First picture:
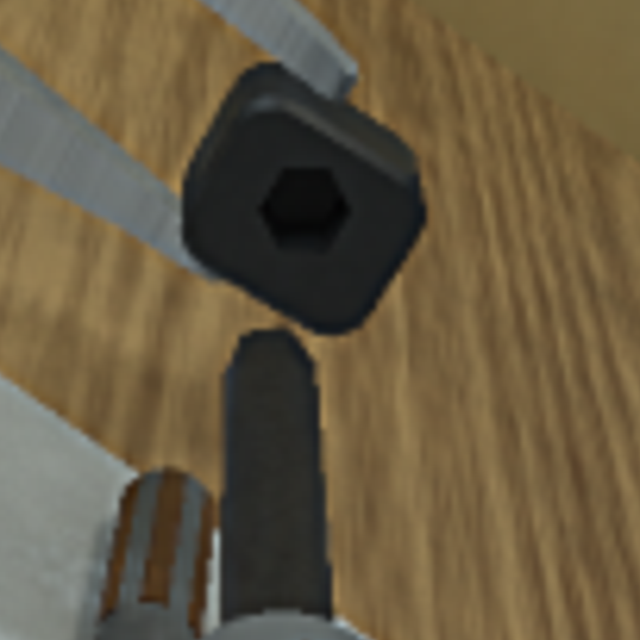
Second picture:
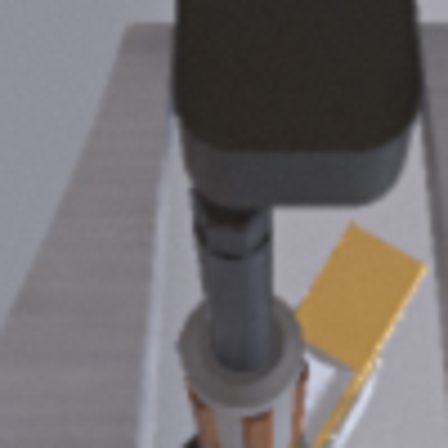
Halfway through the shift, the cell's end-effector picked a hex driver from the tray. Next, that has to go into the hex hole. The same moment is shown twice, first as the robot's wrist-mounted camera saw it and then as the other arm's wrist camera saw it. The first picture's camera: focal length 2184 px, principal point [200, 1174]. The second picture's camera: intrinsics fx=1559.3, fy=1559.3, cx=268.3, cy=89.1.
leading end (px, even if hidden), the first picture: [270, 367]
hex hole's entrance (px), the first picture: [304, 211]
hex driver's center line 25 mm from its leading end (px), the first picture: [272, 462]
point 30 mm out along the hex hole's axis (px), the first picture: [311, 301]
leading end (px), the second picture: [230, 193]
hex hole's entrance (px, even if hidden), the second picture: [306, 90]
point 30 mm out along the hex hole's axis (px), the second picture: [300, 191]
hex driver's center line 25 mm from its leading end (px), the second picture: [235, 255]
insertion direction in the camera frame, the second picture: [0.00, -0.37, -0.93]
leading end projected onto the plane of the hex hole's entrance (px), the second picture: [223, 92]
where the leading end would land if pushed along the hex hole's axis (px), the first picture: [267, 271]

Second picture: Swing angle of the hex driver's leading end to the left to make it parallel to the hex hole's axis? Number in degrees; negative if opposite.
0

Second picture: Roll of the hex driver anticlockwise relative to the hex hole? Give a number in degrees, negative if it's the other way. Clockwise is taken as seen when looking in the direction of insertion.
8

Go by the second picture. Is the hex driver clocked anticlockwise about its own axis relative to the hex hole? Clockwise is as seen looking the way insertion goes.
yes

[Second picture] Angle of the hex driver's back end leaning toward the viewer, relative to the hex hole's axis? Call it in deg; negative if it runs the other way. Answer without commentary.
0

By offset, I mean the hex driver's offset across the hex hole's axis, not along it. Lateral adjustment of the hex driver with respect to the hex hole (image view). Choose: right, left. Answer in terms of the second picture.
Right

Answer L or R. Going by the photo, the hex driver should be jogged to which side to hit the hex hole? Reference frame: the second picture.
R

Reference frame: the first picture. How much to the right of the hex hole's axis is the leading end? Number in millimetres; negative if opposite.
-4.5

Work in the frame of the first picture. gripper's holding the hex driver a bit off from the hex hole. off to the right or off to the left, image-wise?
to the left

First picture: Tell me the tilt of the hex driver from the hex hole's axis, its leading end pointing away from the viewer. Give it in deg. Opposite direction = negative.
0
